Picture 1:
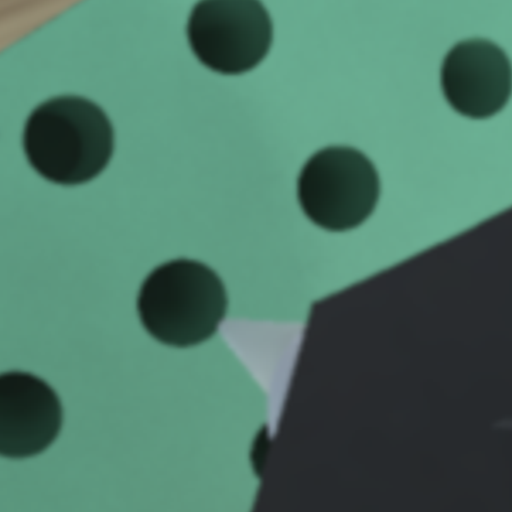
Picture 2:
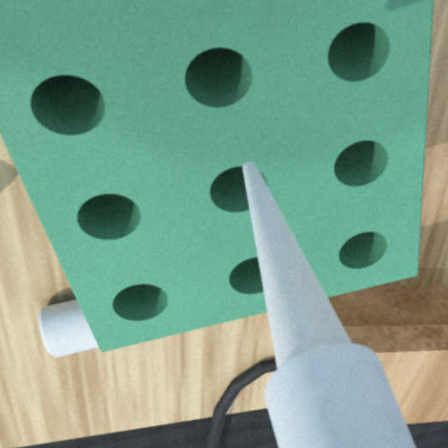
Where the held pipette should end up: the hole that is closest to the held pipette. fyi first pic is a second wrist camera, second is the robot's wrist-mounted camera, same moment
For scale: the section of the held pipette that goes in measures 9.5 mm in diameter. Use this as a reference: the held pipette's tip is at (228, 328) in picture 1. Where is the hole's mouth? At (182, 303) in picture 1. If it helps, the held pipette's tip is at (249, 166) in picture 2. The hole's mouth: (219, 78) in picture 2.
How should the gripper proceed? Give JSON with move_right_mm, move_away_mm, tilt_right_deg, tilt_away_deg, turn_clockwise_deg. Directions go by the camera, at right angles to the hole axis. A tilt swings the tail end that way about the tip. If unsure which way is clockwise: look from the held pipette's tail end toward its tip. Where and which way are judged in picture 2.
{"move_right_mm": -0.1, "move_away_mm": -0.1, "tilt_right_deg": 0, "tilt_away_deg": 0, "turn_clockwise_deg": 0}
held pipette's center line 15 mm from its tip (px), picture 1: (269, 349)
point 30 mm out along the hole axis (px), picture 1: (245, 338)
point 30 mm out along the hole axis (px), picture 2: (259, 197)
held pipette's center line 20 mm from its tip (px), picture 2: (282, 263)
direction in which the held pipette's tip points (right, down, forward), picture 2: [-0.31, -0.73, 0.61]
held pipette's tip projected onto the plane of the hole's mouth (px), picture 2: (219, 78)
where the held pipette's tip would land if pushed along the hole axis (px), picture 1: (182, 302)
